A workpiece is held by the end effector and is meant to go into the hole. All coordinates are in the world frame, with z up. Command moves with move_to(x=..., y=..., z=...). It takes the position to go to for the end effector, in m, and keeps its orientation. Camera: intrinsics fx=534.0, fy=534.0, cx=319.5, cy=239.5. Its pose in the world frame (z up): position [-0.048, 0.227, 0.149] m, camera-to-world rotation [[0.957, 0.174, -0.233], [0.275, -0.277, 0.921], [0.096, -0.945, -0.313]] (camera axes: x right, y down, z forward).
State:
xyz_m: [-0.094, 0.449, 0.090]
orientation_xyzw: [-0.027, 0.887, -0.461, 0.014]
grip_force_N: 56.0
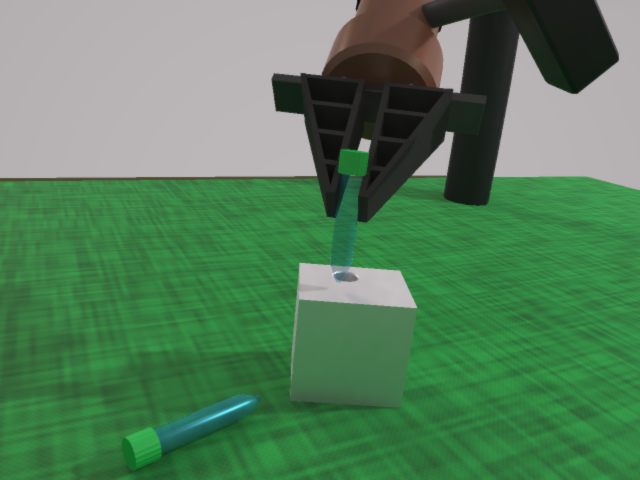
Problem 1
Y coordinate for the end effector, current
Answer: 0.449 m
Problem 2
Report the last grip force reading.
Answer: 56.0 N
